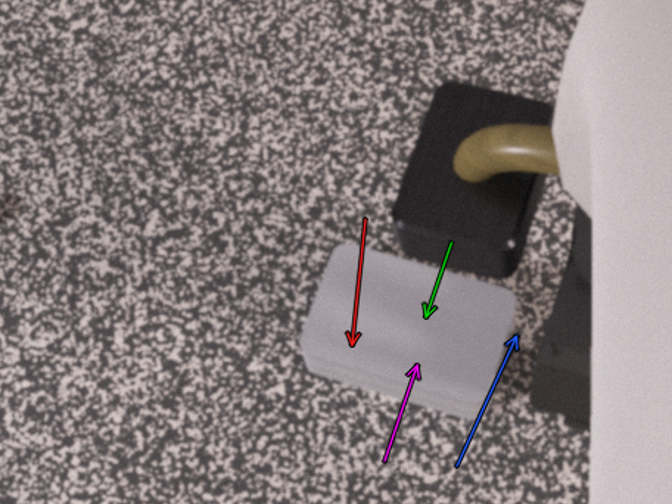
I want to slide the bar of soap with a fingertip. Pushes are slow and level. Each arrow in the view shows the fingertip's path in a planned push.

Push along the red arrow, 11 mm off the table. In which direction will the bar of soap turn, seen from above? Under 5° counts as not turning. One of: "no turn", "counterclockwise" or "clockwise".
counterclockwise
